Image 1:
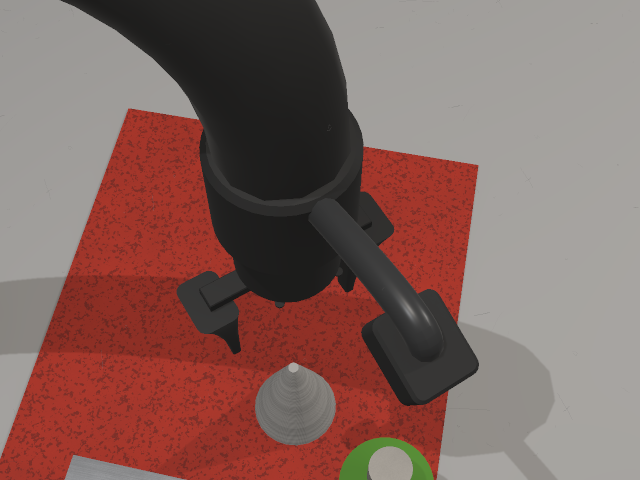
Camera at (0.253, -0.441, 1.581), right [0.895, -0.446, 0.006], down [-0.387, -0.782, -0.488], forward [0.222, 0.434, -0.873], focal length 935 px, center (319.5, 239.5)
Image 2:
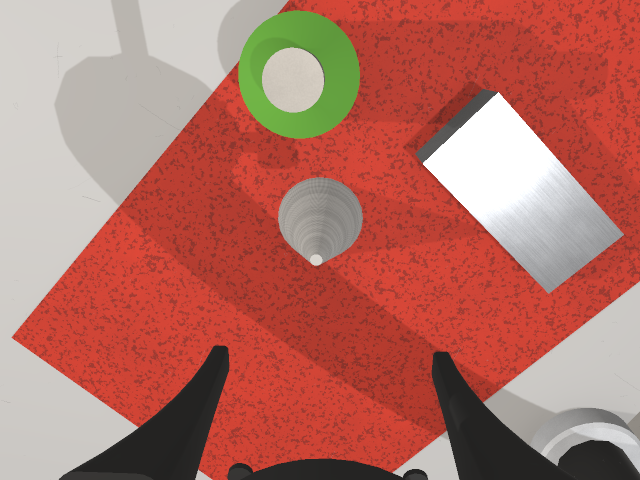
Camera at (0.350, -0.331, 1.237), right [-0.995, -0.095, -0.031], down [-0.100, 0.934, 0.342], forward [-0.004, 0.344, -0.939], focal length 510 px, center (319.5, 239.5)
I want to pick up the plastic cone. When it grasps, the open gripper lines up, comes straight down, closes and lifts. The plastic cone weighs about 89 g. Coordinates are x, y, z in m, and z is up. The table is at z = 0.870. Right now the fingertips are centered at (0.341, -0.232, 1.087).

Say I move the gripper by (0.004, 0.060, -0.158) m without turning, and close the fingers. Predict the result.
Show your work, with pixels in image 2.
Open fingertips: (266, 301) and (369, 304)
Their height above the table: 0.059 m
Way in: clear.
Between the pads: nothing. They close 0.024 m to the side of it.
Answer: The fingers miss it, and close on air.
